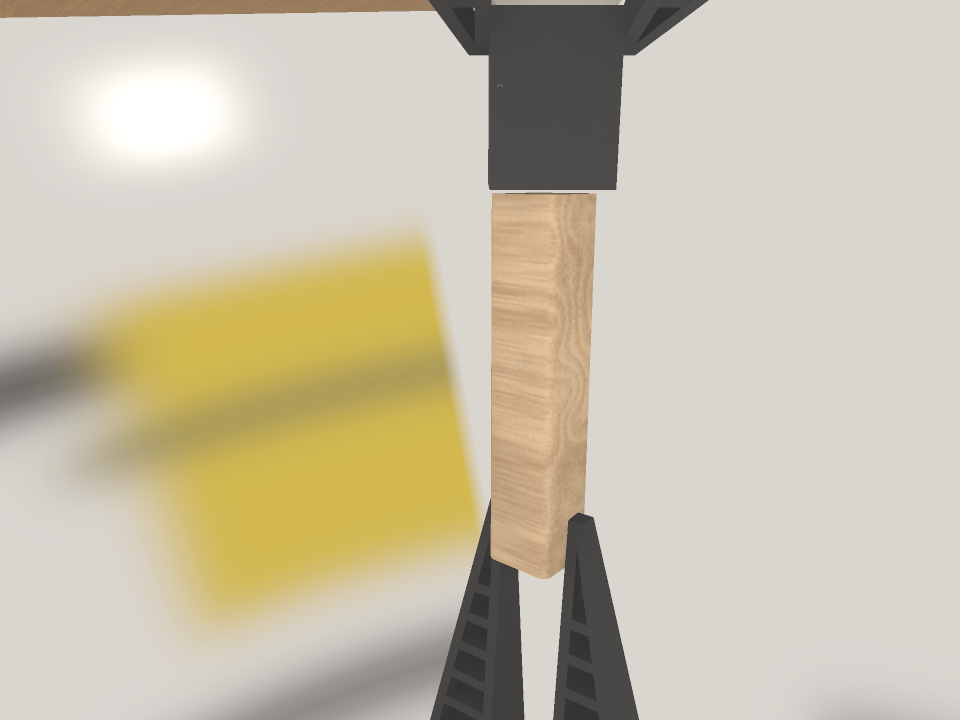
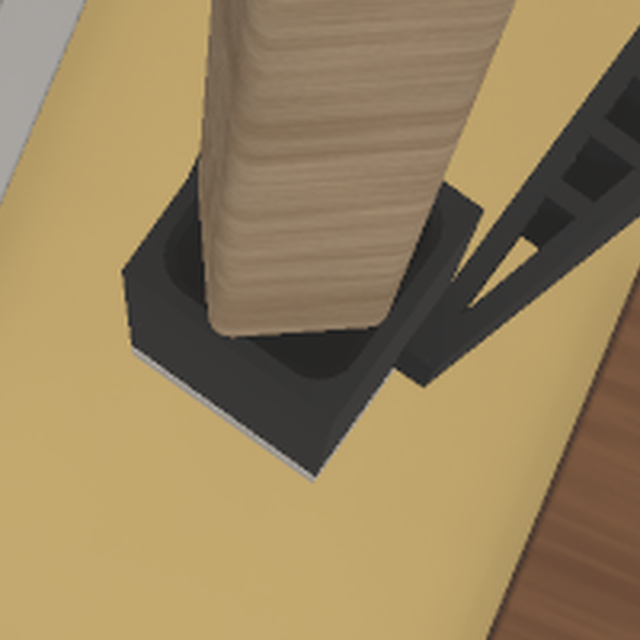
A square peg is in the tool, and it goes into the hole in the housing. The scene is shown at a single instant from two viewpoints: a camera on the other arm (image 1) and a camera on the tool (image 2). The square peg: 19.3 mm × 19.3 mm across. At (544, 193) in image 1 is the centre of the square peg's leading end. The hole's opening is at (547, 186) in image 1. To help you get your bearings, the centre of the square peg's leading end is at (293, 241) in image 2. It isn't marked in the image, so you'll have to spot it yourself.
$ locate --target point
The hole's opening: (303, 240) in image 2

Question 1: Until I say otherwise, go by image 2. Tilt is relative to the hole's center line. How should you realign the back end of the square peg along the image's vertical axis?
Tilt it down
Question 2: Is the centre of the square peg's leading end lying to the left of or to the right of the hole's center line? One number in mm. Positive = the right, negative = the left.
-1
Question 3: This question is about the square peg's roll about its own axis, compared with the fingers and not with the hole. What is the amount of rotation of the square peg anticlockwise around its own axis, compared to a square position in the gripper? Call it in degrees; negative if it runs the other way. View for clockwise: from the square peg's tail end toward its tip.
5
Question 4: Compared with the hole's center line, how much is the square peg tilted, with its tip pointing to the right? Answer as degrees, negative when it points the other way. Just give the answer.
-1
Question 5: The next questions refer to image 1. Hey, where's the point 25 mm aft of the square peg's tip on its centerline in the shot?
(542, 296)
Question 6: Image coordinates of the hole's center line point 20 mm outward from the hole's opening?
(545, 270)
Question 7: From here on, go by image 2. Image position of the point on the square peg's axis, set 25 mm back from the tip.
(311, 164)
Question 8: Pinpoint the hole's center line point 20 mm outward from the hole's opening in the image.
(313, 186)
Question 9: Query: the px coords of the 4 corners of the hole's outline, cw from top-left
(279, 95), (447, 216), (327, 384), (159, 263)
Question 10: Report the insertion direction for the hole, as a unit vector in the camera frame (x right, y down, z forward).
[0.00, -0.01, 1.00]
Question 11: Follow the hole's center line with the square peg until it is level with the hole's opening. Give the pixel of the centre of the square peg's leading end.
(293, 245)
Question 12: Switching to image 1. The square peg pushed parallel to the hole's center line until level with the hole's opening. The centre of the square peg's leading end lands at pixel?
(544, 186)
